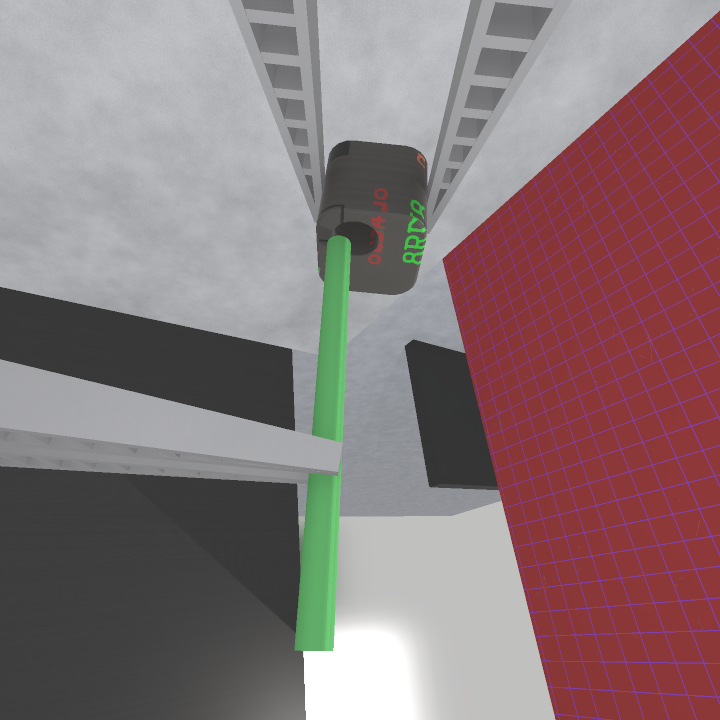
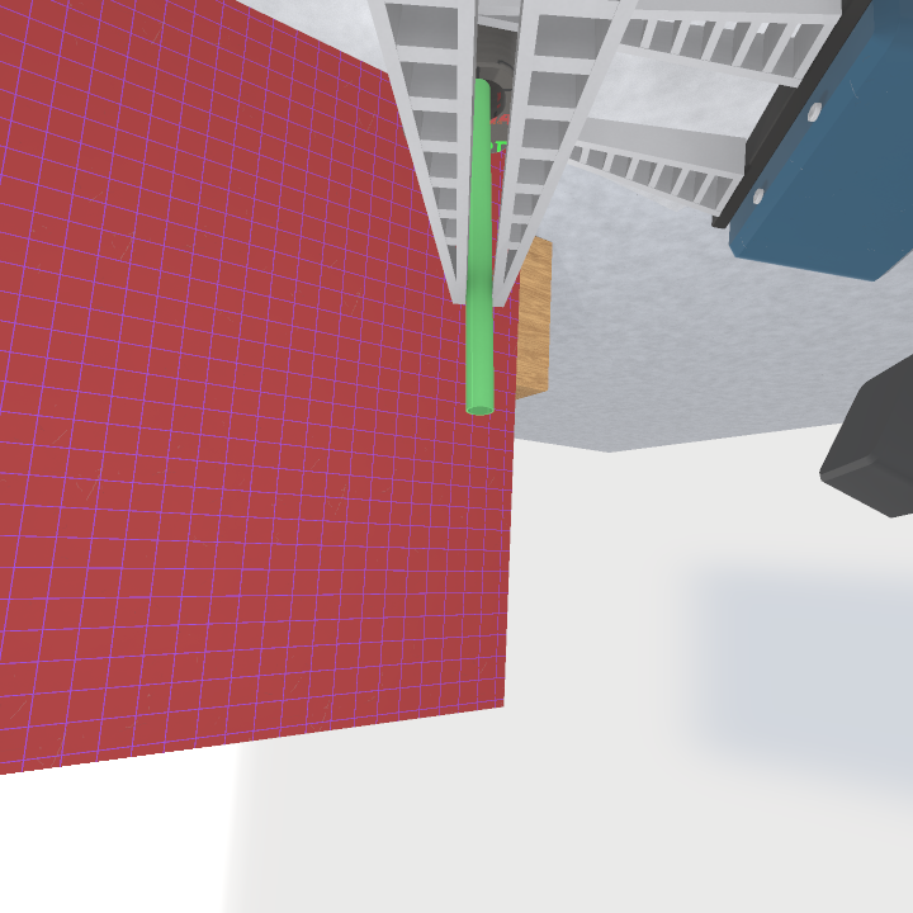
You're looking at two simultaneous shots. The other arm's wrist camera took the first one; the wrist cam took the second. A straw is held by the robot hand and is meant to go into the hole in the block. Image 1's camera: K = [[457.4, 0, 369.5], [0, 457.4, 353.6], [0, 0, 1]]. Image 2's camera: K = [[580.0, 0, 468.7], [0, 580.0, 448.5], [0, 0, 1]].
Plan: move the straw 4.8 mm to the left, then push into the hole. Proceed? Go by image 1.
No. That move goes the wrong way. Tilt the straw's back end 3° to the left and 2° away from the viewer, pivoting on its tip. Move the straw 4.8 mm to the right. Then guide it straight in.
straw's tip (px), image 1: [339, 244]
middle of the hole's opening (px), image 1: [355, 239]
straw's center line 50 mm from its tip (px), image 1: [330, 385]
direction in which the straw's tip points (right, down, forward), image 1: [0.01, -0.85, 0.53]
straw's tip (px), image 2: [478, 88]
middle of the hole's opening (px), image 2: [483, 100]
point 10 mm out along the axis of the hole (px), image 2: [482, 124]
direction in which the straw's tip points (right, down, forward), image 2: [0.00, -0.96, 0.27]
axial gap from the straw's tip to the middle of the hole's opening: 1.1 mm
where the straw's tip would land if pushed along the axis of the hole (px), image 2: [478, 86]
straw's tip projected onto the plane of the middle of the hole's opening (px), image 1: [339, 241]
